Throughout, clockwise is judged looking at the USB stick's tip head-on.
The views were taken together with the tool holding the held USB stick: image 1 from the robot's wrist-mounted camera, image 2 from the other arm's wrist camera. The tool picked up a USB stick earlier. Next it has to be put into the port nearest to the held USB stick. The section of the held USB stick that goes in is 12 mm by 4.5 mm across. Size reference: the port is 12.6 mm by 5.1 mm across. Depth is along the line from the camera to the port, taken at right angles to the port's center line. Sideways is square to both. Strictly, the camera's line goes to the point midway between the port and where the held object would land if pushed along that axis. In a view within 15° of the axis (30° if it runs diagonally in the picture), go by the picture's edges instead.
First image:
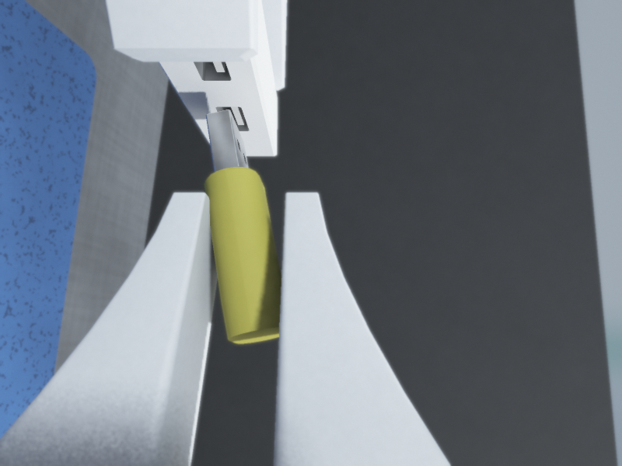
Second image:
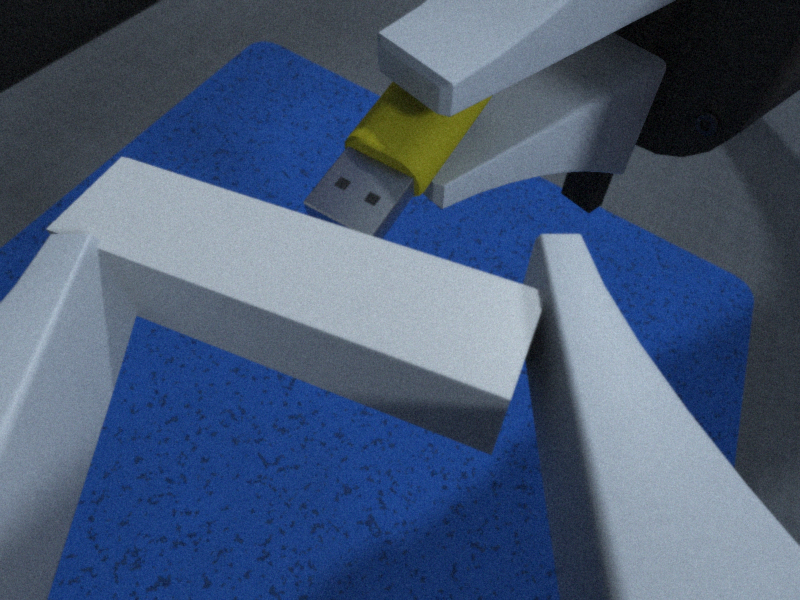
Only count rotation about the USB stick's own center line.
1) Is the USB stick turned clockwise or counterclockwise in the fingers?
Clockwise
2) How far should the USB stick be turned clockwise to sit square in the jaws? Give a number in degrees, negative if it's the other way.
-4.3
